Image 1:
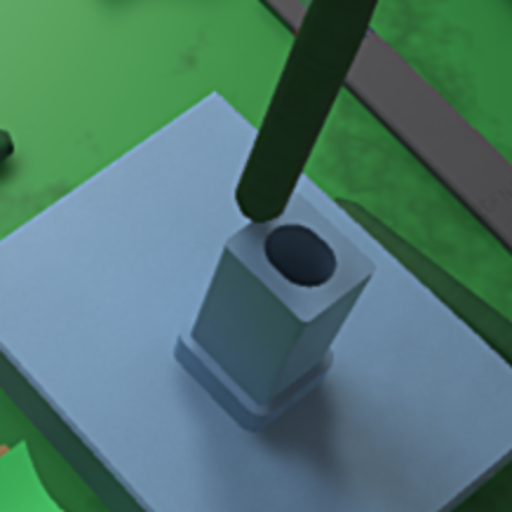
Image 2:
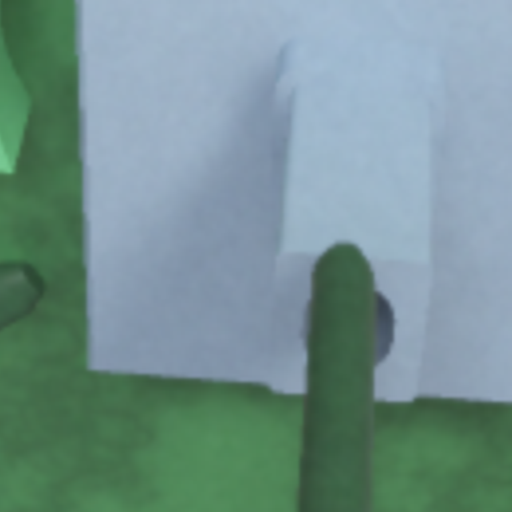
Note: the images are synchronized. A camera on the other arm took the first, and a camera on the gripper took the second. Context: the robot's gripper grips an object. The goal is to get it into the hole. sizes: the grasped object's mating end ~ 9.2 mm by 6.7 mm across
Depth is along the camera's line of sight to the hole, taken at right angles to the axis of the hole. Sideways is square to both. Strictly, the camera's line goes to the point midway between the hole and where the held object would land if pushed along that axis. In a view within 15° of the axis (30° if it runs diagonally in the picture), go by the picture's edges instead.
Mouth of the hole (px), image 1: x=300, y=255
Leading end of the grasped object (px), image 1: x=255, y=211
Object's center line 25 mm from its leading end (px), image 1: x=288, y=132
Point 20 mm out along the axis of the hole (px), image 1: x=329, y=195
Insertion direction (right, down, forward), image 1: [0.02, 0.45, 0.89]
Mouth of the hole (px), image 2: x=348, y=329
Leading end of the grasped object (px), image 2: x=345, y=261
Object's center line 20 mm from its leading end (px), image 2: x=340, y=375
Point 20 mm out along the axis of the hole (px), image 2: x=343, y=441
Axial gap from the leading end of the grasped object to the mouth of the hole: 1.9 mm
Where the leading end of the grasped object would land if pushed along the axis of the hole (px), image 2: x=346, y=252
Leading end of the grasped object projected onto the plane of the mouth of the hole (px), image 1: x=252, y=216

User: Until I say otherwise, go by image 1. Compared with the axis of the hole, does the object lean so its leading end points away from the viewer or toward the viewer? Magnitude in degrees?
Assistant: 0°

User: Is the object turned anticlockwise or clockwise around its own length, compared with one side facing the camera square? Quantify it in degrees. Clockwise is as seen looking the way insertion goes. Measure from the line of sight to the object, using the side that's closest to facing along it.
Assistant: 12° clockwise

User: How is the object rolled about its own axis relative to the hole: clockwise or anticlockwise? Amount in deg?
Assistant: 15° anticlockwise

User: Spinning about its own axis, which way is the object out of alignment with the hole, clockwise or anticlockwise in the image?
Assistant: It's out anticlockwise.

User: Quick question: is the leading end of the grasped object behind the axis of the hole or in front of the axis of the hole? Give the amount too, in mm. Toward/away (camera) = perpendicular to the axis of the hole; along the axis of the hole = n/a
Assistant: 3.7 mm behind

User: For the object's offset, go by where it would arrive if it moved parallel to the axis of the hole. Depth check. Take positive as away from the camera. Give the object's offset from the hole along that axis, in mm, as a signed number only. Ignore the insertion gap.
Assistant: +3.7

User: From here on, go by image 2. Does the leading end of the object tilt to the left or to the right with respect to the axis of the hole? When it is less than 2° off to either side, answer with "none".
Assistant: none
